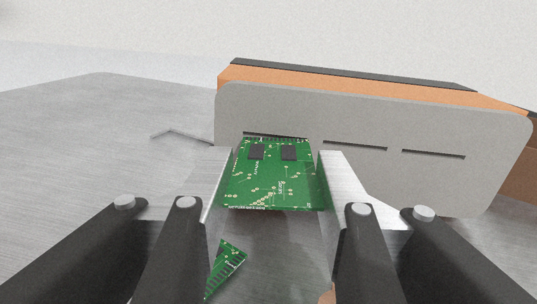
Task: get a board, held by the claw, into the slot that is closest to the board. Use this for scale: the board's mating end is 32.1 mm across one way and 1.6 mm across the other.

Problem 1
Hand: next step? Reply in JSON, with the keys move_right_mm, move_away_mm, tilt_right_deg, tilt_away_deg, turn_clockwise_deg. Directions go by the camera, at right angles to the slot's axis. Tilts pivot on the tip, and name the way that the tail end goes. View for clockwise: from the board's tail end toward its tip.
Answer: {"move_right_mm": -0.1, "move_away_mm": 0.0, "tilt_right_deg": 0, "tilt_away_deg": 0, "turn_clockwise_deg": 5}
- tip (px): (275, 139)
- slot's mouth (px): (275, 137)
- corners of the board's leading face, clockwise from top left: (243, 136), (308, 138), (308, 141), (243, 139)
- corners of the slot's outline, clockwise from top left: (242, 131), (308, 138), (307, 142), (242, 135)
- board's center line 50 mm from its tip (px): (273, 200)
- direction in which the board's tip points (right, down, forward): [0.03, -0.46, 0.89]
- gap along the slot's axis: 2 mm
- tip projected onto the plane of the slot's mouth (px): (275, 137)
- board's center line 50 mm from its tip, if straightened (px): (273, 200)
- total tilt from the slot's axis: 0°
